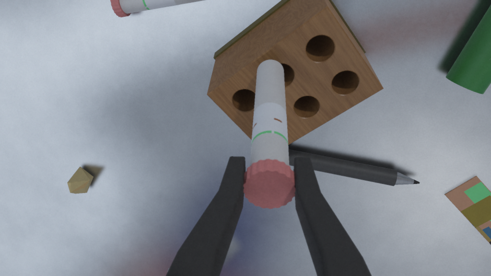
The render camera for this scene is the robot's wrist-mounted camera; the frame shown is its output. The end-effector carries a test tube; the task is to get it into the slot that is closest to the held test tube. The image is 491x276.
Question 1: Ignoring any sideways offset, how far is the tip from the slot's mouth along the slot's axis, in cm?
0.64 cm
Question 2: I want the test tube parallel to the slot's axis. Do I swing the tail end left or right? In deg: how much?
right, 1 deg
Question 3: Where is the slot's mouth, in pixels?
(280, 76)
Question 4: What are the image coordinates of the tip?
(270, 71)
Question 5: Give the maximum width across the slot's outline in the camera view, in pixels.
27 px
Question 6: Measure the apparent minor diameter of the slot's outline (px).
24 px
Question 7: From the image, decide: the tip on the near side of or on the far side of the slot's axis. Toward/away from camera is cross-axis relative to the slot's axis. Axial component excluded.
near side
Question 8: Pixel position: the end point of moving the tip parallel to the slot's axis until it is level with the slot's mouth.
(270, 65)
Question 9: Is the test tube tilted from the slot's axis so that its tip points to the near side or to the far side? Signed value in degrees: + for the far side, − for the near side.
0
